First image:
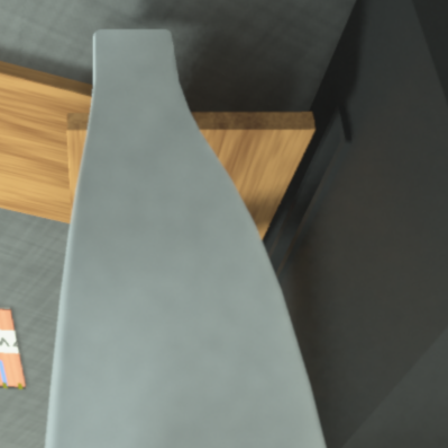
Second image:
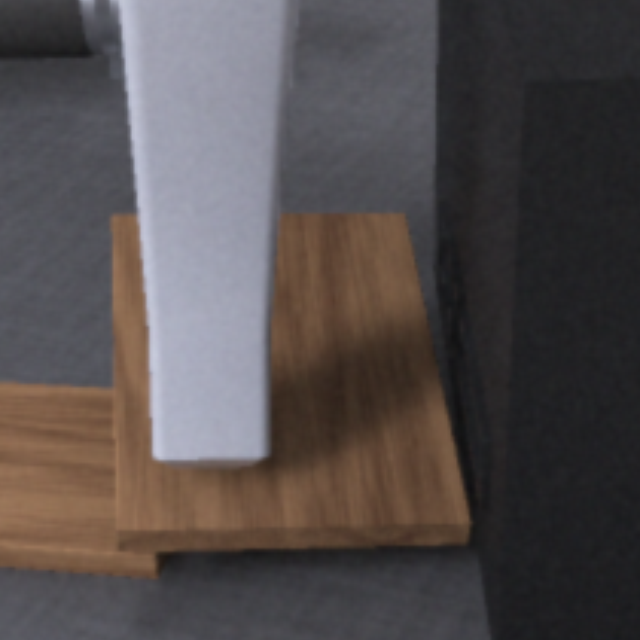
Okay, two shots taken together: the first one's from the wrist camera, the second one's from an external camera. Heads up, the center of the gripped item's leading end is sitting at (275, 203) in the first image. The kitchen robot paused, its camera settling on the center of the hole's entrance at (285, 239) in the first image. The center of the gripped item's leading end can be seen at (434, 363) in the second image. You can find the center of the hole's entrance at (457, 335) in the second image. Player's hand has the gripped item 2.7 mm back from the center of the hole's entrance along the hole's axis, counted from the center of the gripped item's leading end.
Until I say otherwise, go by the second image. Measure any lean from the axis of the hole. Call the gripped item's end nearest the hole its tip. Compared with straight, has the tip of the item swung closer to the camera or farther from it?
farther
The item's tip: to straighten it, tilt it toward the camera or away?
Toward, by 7°.
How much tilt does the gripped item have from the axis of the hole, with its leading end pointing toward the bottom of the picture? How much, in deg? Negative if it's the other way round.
1
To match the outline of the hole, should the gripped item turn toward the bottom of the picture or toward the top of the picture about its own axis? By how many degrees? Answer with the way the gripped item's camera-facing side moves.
12 degrees up
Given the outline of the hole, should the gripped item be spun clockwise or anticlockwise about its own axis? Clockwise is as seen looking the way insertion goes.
Anticlockwise
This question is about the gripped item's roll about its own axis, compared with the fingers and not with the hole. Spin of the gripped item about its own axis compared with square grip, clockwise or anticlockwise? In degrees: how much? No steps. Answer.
21 degrees clockwise
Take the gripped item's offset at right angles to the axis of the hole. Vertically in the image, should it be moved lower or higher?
Higher
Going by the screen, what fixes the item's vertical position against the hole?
Bring it higher
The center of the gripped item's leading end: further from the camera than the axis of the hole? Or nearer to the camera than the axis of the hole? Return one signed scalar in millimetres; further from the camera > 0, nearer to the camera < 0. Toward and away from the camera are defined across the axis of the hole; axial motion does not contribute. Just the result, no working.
7
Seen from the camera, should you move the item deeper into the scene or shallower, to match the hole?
Shallower
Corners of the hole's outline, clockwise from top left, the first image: (336, 117), (340, 140), (247, 331), (245, 310)
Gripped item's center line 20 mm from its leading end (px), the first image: (183, 204)
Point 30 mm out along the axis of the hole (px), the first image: (148, 225)
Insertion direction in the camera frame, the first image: [0.99, 0.11, 0.03]
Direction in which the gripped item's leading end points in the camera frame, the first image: [1.00, 0.00, 0.00]
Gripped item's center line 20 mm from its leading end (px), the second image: (291, 365)
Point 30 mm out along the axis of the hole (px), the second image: (236, 344)
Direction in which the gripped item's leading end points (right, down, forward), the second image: [1.00, -0.03, 0.08]
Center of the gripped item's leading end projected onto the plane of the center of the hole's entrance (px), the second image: (453, 363)
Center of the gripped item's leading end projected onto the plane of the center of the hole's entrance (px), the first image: (287, 205)
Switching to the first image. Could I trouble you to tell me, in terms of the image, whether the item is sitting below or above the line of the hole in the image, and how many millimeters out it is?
Above, 8 mm
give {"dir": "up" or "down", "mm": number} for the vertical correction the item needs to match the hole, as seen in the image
{"dir": "down", "mm": 8}
